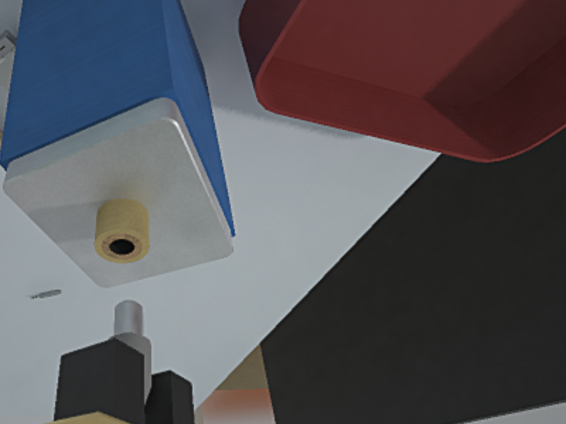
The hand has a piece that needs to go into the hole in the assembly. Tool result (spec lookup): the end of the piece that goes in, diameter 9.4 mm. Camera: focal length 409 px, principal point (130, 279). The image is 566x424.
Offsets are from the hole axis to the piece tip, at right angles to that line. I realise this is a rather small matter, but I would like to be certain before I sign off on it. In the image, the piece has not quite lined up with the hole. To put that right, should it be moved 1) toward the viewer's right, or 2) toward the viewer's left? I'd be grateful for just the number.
2

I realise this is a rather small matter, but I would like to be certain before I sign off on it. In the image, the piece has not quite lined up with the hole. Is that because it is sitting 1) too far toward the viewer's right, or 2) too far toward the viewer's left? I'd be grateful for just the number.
1

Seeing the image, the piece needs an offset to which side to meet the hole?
The left

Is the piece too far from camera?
No

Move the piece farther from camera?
Yes

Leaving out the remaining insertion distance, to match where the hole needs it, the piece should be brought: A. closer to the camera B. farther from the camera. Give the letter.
B
